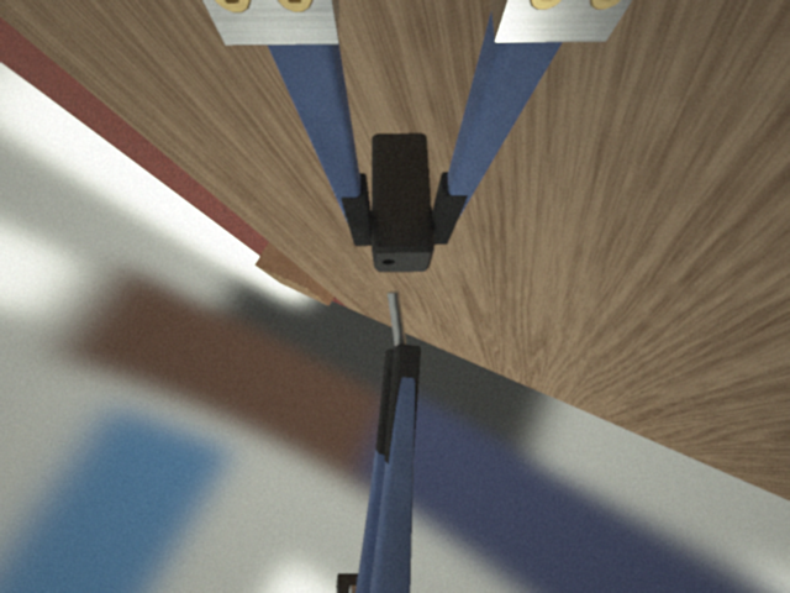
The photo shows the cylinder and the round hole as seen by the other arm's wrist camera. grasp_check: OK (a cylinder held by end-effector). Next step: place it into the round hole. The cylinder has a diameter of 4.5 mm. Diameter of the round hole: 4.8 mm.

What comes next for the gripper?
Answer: Swing the cylinder's rear end 6.7° to the left and 30.2° toward the viewer, pivoting on its leading end. Move the cylinder 1.5 mm to the left. Then slide it straight in.
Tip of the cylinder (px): (393, 292)
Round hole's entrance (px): (388, 262)
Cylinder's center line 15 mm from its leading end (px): (398, 330)
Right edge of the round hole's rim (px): (394, 262)
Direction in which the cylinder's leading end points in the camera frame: [-0.13, -0.97, -0.22]
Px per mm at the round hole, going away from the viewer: 1.1
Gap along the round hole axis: 11.8 mm
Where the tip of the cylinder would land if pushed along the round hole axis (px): (392, 262)
